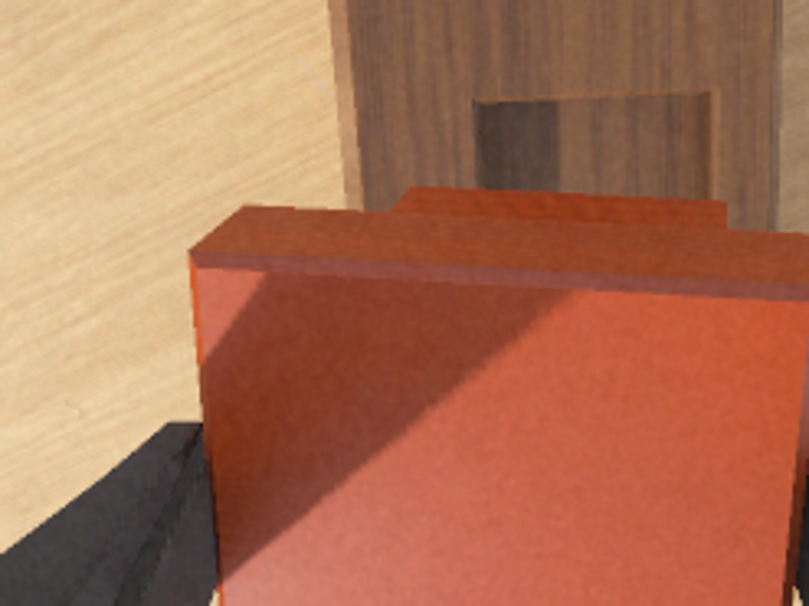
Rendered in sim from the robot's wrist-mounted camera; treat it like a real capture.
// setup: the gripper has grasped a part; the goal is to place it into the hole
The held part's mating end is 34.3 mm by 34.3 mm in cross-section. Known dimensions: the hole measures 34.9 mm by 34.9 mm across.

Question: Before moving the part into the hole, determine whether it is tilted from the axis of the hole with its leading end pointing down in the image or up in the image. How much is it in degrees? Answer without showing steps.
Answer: 2.6° up
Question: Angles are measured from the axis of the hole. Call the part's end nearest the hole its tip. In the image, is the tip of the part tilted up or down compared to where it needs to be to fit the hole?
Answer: up
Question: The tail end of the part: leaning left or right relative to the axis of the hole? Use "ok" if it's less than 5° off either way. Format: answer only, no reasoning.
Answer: Left
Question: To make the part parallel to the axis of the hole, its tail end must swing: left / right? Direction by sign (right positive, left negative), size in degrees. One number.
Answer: 9.8
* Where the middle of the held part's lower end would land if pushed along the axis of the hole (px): (541, 218)
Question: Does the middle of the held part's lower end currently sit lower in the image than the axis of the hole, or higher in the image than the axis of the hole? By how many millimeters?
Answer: 1 mm lower
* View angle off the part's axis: 21.6°
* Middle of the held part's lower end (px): (563, 342)
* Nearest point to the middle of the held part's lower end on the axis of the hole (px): (642, 335)
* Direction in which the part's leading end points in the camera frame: [0.14, -0.39, 0.91]
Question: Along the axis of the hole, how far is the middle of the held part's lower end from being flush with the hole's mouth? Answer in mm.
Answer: Hard to tell when looking along the axis: about 55 to 78 mm. A side view would settle it.
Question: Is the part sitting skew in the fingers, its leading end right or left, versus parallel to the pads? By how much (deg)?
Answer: 8.2° right
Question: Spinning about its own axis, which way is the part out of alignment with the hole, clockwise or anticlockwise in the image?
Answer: It's out clockwise.
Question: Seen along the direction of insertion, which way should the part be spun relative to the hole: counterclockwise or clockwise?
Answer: It should be spun counterclockwise.
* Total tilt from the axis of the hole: 10.1°
